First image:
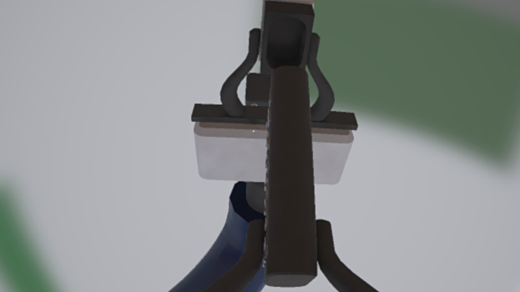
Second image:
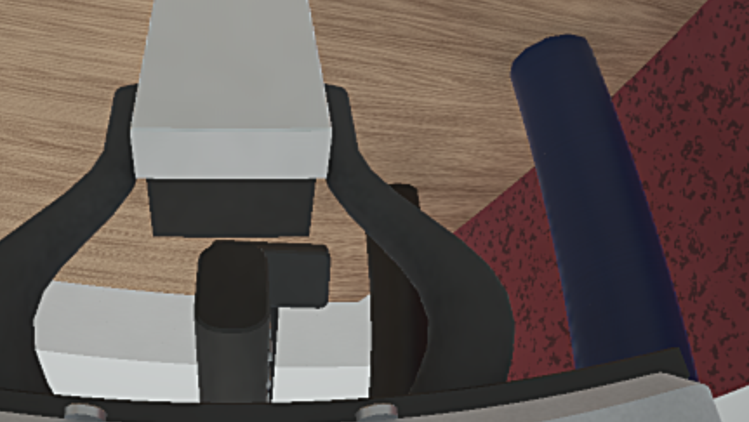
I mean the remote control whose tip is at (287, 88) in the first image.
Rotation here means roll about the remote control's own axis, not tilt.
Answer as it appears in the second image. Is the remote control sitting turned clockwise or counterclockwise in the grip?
Counterclockwise

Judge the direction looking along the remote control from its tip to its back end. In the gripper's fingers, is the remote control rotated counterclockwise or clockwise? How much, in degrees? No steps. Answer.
7 degrees counterclockwise
